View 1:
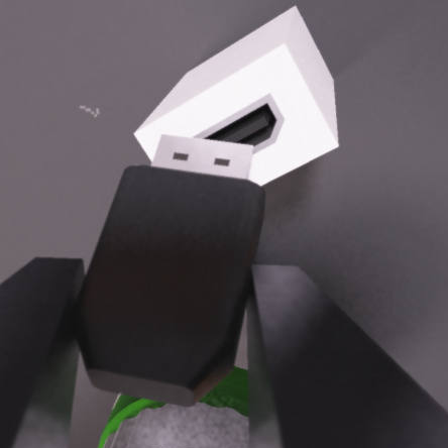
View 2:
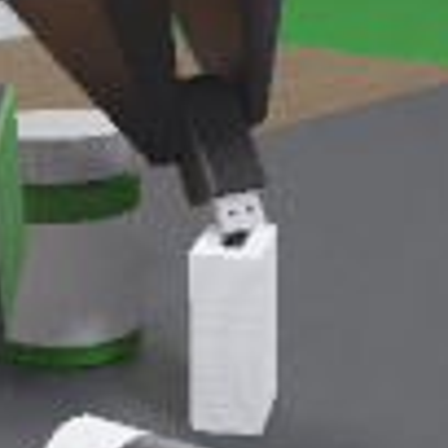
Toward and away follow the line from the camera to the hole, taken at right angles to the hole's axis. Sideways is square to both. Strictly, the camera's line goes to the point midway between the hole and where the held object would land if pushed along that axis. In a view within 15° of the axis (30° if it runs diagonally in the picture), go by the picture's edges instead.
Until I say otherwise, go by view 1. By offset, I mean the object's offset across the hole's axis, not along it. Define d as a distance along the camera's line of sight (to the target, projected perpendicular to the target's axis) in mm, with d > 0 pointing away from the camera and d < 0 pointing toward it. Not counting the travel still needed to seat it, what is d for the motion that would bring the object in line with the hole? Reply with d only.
-2.6

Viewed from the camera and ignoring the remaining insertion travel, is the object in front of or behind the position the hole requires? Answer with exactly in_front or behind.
behind

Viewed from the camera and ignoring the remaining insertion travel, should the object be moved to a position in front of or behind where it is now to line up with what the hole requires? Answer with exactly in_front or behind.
in_front

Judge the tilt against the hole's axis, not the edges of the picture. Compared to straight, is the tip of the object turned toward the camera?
Yes

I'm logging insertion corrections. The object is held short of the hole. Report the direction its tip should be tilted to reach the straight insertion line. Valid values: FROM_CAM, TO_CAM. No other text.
FROM_CAM

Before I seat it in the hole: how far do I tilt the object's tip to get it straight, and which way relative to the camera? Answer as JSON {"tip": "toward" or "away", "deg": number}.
{"tip": "away", "deg": 27}

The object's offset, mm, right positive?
-3.1 mm

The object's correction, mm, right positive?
3.1 mm

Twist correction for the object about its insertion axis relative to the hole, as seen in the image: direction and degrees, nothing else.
counterclockwise 35°
